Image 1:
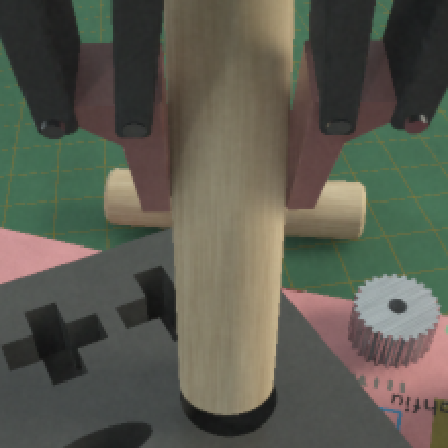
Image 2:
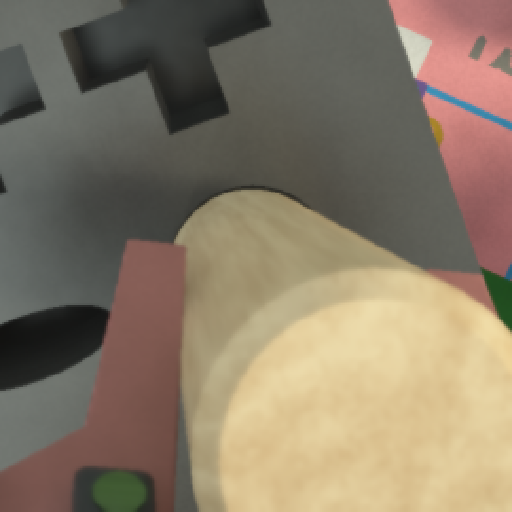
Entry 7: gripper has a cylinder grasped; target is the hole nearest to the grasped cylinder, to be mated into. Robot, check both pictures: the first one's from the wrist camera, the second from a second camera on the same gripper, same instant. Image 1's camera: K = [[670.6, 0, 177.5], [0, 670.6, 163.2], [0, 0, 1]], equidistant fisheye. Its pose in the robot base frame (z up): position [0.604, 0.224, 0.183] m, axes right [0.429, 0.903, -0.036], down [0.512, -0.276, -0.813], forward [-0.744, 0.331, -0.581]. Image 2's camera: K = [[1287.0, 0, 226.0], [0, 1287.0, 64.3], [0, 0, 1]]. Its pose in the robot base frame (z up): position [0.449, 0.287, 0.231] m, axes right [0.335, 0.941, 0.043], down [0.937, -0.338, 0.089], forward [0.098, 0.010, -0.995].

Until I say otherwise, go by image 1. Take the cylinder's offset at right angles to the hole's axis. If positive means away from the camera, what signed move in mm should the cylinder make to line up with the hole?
-0.7 mm
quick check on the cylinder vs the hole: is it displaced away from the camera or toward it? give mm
away from the camera, 0.7 mm
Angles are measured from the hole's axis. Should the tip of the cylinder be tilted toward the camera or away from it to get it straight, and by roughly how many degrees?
Away from the camera, 8°
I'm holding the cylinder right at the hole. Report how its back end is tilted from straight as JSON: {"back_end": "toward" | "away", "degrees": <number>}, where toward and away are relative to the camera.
{"back_end": "away", "degrees": 8}
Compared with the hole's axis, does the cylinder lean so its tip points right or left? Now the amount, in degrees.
0 degrees
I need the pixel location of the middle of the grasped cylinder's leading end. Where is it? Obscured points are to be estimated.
(226, 384)
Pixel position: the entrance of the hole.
(228, 395)
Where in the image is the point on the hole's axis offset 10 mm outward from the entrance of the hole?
(229, 376)
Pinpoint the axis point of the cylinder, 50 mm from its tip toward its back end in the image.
(228, 245)
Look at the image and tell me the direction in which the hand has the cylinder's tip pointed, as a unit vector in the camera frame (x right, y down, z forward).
[0.03, 0.88, 0.47]
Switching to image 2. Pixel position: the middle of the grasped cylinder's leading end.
(250, 270)
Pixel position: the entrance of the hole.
(252, 268)
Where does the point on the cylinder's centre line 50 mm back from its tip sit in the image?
(280, 314)
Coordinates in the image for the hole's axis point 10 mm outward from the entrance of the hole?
(256, 283)
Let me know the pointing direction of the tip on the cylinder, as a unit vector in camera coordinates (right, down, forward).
[-0.06, 0.05, 1.00]
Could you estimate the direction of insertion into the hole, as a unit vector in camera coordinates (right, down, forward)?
[-0.04, -0.09, 1.00]
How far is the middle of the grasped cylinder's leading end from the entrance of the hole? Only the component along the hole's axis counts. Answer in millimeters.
4.7 mm
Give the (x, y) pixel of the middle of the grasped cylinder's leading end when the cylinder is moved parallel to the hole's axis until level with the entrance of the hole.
(248, 263)
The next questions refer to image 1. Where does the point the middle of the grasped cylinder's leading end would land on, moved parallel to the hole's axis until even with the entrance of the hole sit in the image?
(226, 393)
